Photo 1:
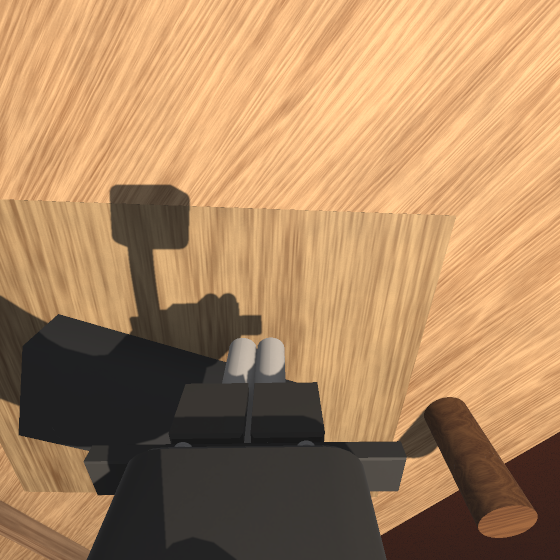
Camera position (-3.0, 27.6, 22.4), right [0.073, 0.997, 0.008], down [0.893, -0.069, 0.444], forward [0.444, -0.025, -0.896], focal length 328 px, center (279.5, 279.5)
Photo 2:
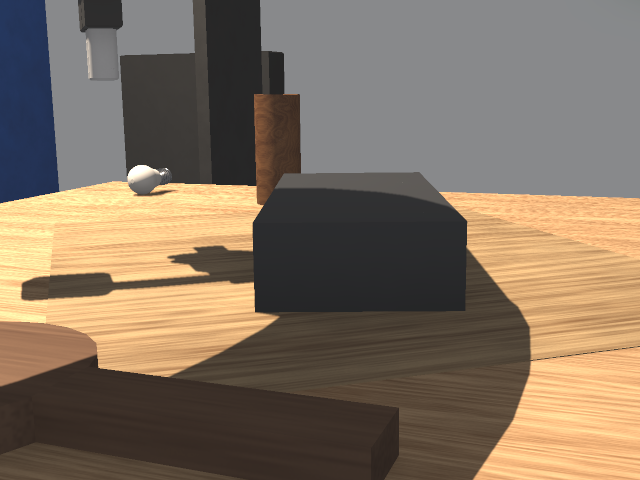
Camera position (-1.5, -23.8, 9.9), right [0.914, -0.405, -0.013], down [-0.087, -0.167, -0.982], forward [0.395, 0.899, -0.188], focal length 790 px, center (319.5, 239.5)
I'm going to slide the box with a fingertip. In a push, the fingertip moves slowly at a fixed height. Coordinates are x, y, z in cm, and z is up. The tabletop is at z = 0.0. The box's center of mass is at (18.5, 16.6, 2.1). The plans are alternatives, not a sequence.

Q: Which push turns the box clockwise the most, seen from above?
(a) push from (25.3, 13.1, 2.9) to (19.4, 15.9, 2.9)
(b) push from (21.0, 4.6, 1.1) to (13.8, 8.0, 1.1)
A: (b)
